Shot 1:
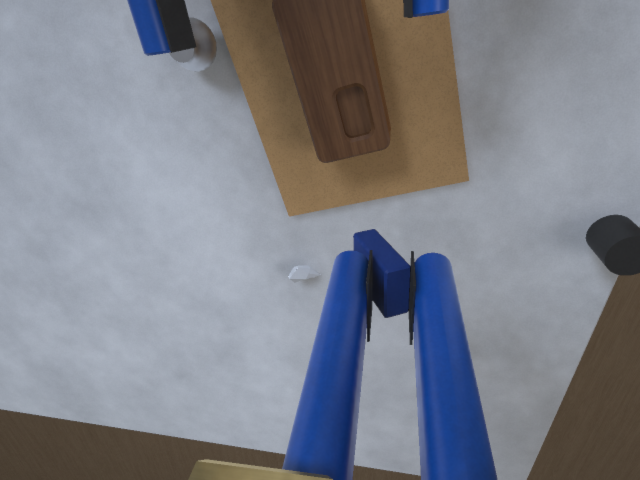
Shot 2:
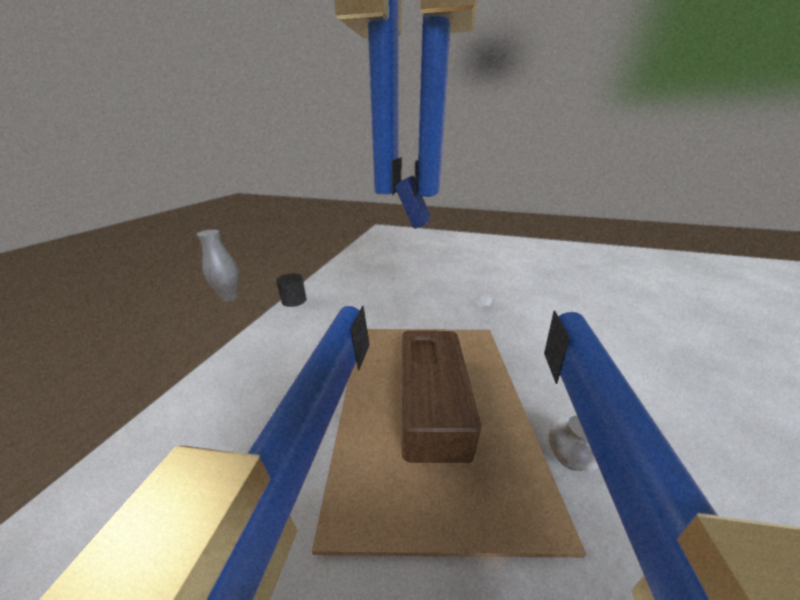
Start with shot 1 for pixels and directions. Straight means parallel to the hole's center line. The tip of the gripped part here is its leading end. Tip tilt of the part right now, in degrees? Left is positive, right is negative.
+26°
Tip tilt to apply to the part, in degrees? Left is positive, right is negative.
-26°
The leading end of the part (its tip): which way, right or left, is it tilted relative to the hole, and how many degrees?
Left, 26°
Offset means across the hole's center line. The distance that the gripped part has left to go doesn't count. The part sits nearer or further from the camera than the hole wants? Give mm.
Further, 31.9 mm.
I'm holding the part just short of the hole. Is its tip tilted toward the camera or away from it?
Away from the camera.
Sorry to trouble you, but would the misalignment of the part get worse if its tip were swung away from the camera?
Yes
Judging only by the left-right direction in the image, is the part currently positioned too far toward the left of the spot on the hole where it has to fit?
No
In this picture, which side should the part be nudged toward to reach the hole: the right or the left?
It should be nudged toward the left.
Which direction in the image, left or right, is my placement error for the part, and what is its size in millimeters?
Right, 18.1 mm
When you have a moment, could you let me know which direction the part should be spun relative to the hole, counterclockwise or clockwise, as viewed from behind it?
Counterclockwise
